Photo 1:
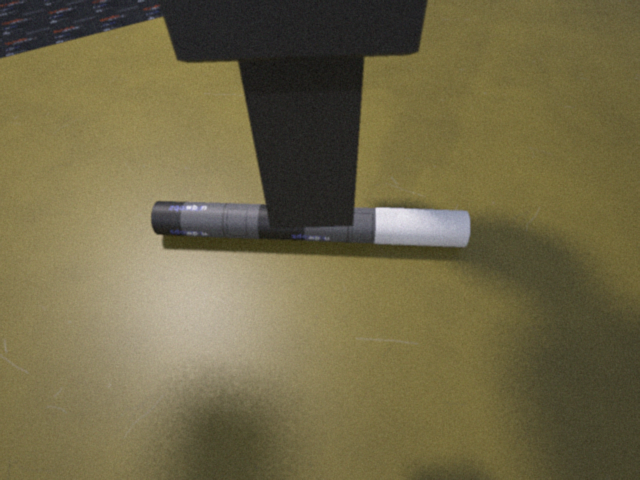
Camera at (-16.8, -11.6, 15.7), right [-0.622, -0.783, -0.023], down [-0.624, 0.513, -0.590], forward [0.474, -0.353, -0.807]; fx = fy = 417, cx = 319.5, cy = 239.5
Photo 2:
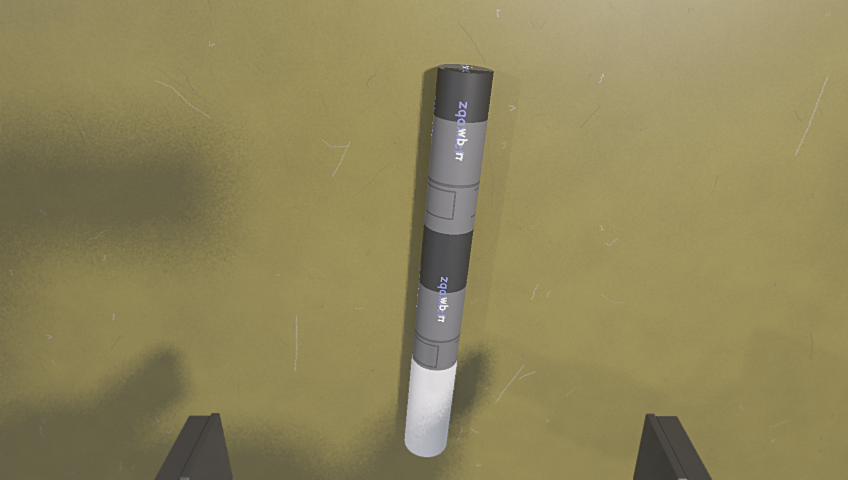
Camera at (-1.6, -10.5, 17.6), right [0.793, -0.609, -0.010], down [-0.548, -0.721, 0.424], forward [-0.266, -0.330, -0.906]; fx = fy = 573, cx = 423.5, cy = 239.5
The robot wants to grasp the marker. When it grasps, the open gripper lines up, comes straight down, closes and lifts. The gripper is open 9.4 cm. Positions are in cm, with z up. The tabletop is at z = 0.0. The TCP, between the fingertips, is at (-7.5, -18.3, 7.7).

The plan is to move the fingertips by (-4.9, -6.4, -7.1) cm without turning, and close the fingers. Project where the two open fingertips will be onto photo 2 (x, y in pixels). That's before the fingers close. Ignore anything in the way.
(313, 465) and (548, 466)

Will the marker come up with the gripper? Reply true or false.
false

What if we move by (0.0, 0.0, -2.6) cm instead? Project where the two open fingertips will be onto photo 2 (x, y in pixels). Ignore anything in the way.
(258, 373) and (606, 373)

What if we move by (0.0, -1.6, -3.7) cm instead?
(306, 384) and (623, 385)

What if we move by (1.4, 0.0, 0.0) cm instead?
(271, 416) and (695, 417)
